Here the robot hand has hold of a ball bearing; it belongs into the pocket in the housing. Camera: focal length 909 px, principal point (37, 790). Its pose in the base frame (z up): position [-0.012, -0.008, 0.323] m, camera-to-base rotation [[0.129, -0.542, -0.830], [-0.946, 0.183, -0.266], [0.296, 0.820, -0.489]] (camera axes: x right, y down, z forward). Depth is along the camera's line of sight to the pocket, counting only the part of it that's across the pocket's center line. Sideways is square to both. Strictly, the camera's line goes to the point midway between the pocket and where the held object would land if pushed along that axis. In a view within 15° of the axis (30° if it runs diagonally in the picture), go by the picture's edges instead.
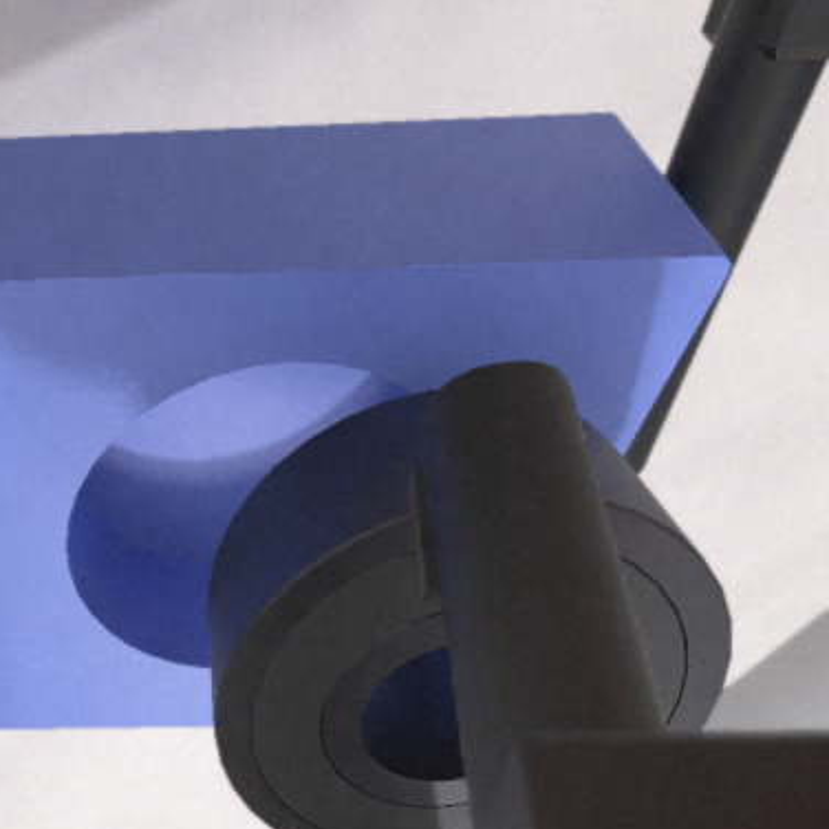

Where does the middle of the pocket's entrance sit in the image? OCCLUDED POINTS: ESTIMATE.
(257, 542)
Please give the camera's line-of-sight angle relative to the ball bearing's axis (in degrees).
35 deg
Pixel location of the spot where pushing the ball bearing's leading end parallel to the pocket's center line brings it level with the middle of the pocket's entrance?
(394, 531)
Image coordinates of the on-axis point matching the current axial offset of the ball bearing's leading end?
(268, 603)
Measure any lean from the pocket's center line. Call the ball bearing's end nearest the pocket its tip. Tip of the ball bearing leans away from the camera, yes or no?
Yes
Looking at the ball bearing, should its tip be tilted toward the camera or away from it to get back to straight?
toward
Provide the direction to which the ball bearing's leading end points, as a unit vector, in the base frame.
[-0.20, -0.41, -0.89]
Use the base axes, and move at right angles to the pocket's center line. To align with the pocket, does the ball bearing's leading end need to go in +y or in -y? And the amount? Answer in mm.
+y, 15.0 mm
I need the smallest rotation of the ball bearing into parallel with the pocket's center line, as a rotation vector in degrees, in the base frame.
[6, -11, 4]
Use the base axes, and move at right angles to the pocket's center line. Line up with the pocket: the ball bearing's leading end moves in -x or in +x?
-x
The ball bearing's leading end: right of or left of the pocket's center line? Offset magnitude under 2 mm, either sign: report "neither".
right
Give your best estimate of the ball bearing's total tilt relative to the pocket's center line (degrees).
13 deg
